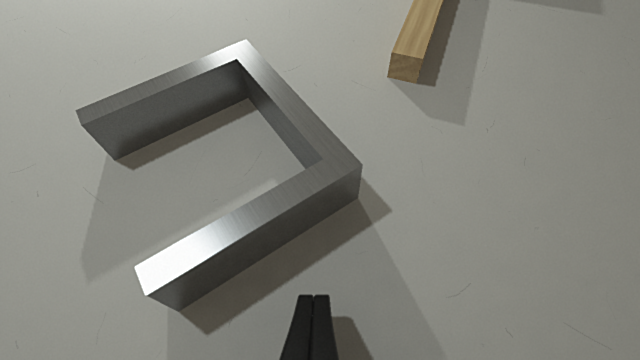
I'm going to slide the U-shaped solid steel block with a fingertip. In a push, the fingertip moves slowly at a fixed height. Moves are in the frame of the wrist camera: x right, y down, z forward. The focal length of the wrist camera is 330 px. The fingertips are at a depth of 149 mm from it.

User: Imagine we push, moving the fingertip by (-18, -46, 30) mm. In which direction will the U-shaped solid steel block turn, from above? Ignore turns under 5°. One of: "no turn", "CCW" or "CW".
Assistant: no turn

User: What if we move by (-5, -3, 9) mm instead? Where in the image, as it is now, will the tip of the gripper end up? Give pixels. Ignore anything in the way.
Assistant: (304, 291)

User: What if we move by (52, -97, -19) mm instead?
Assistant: (443, 76)

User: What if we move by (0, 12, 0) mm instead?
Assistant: (314, 331)
